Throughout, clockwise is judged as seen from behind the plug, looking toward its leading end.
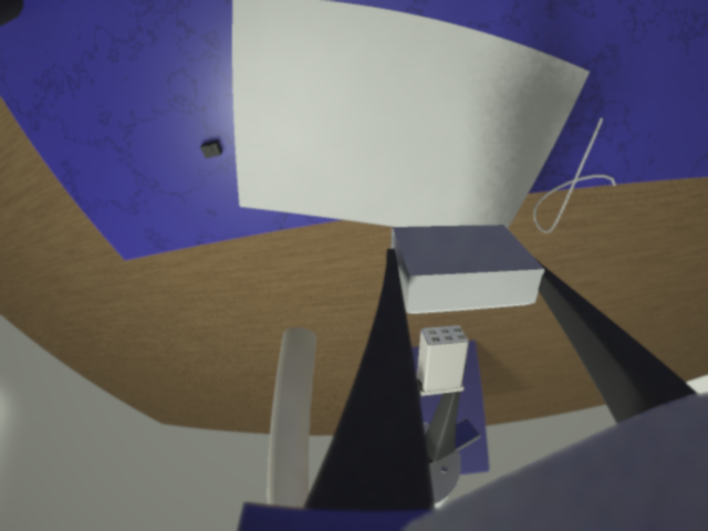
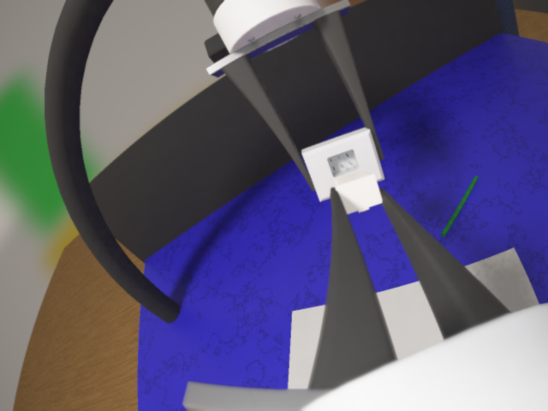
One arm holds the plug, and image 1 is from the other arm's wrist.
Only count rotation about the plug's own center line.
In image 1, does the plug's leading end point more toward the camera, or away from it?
Toward
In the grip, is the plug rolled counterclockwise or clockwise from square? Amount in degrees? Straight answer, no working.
Counterclockwise, 21°
